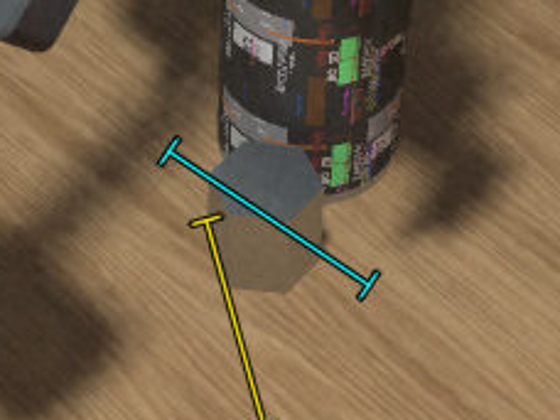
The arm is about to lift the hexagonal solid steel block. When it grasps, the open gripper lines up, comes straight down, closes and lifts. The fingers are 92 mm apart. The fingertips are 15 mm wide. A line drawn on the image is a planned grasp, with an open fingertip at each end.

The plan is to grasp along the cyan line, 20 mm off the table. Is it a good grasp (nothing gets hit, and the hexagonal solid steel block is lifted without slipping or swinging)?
Yes.
